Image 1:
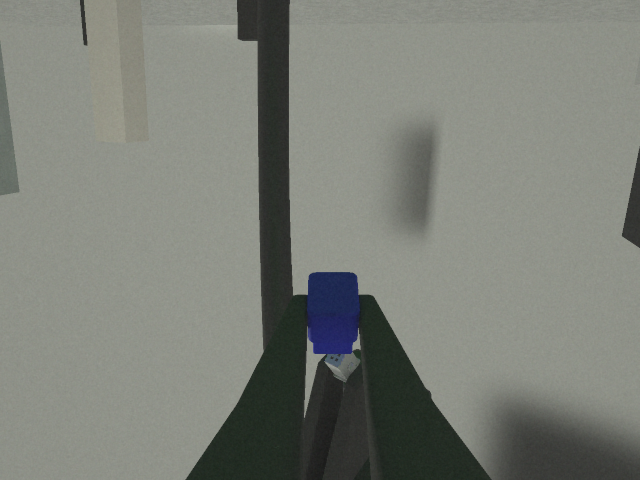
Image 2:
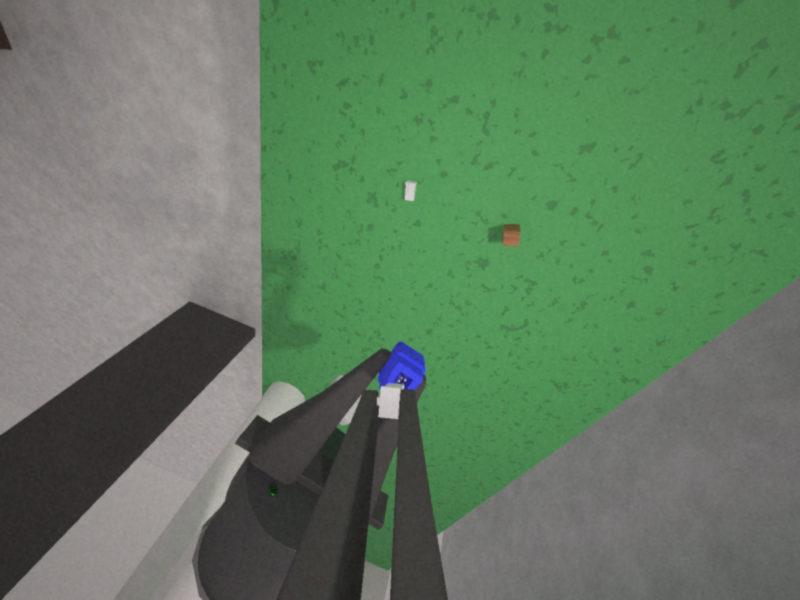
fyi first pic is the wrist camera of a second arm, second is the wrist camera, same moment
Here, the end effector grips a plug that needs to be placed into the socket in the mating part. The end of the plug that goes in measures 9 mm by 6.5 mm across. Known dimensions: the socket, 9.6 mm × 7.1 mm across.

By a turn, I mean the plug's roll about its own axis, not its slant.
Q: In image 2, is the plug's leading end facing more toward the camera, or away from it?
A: away
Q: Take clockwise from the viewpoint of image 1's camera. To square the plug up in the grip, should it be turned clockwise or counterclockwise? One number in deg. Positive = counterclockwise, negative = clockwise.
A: -6
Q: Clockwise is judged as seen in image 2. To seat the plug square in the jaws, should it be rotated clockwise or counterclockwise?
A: counterclockwise
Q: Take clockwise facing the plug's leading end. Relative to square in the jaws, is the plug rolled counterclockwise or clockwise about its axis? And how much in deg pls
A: 6° counterclockwise
